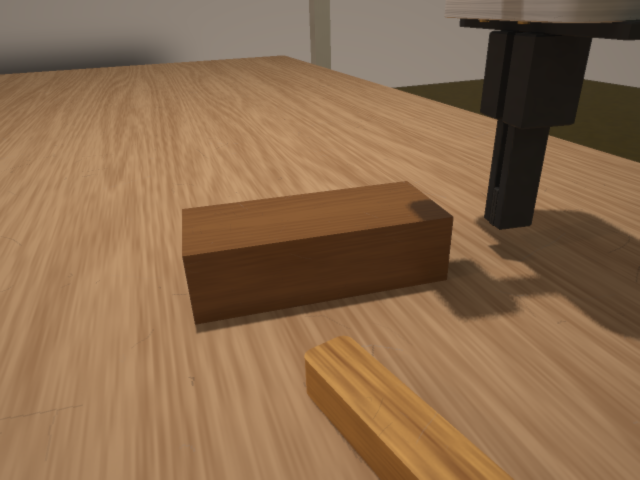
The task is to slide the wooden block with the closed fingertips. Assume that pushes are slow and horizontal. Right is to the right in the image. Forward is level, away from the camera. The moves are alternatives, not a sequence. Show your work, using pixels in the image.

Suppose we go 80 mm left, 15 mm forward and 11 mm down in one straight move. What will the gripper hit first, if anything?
Path of the gripper's tip: [506, 222] to [367, 232]
Height above the table: 17 mm to 6 mm
After 43 mm, a finger hits the wooden block at [424, 195].
Answer: The wooden block

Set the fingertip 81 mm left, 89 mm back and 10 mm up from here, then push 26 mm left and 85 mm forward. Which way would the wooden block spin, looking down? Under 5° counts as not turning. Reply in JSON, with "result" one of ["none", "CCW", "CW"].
Center of mass: [313, 244]
Path: [388, 296] to [323, 214]
Looking along the push, its line passes 11 mm right of the center of mass.
Pushing on the right turns it counterclockwise.
Answer: {"result": "CCW"}
